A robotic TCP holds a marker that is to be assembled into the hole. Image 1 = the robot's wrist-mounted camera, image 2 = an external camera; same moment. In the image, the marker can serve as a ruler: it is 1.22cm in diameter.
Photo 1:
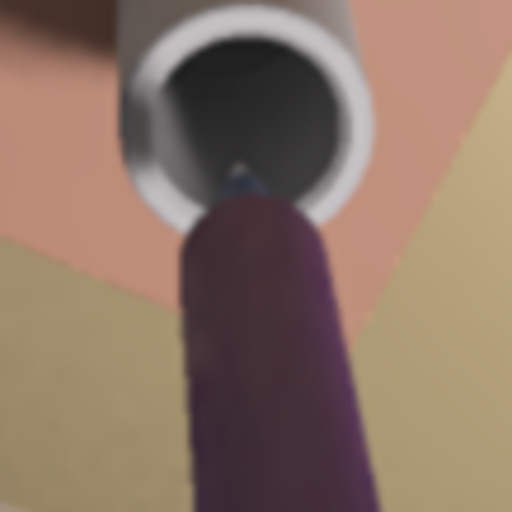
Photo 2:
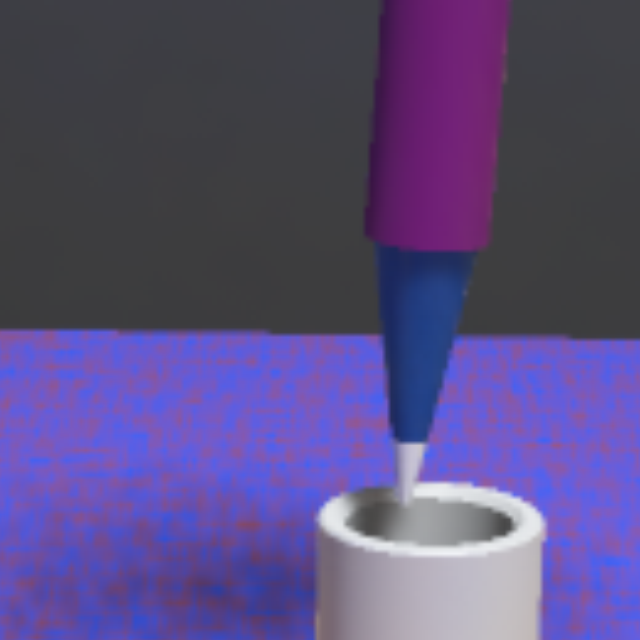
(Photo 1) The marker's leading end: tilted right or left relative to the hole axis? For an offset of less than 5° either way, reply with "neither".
neither
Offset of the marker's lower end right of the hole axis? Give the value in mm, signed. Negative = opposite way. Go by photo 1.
-0.9
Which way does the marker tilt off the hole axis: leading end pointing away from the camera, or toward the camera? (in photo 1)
Away
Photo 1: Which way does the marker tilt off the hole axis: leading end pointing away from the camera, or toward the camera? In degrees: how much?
Away, 4°
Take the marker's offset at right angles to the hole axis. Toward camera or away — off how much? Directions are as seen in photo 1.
3.0 mm away from the camera.
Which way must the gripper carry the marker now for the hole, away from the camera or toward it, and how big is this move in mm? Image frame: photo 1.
Toward the camera, 3.0 mm.
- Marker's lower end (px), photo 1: (239, 171)
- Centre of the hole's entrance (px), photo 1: (246, 131)
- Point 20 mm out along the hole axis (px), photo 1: (255, 214)
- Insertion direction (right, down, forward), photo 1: [-0.04, -0.54, 0.84]
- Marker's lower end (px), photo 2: (404, 503)
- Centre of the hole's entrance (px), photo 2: (430, 515)
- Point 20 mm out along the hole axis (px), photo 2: (436, 319)
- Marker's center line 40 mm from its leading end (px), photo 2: (437, 97)
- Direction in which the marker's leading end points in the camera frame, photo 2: [-0.07, 0.92, 0.39]
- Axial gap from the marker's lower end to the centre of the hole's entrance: 1.7 mm
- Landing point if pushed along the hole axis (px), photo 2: (403, 520)
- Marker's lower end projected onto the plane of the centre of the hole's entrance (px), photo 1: (239, 164)
